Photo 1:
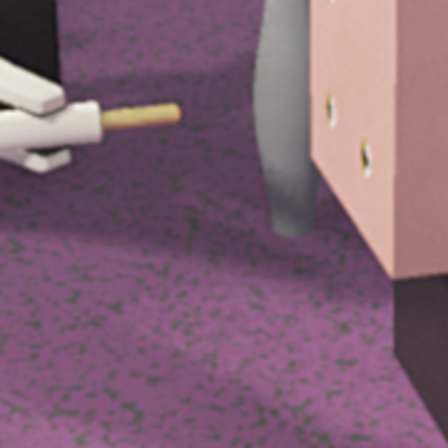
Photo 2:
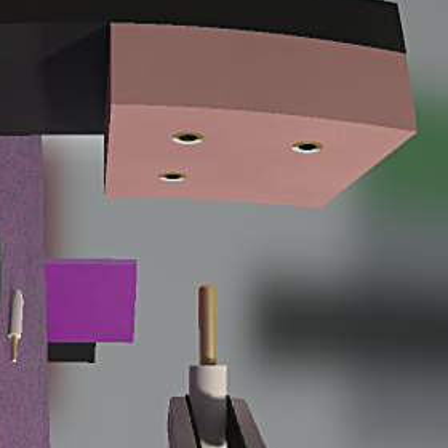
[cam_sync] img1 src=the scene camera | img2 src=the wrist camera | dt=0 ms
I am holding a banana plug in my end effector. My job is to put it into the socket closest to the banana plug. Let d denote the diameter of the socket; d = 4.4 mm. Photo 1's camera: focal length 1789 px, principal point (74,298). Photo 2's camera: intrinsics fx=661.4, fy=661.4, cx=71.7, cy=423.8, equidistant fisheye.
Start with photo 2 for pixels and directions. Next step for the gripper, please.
Shift the banana plug 3.7 mm to the left and 2.5 mm toward the viewer. Then guide it straight in.
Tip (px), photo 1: (178,113)
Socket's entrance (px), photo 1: (330,110)
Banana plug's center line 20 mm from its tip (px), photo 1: (88,123)
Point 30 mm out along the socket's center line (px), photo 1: (198,125)
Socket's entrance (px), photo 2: (187,137)
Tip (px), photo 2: (207,285)
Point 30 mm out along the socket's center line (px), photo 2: (190,263)
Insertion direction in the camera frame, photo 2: [0.01, -1.00, -0.05]
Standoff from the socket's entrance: 34.7 mm
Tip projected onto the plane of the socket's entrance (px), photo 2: (203,141)
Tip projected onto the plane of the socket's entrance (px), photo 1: (332,96)

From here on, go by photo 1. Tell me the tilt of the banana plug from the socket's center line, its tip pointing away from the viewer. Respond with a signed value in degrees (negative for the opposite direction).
1
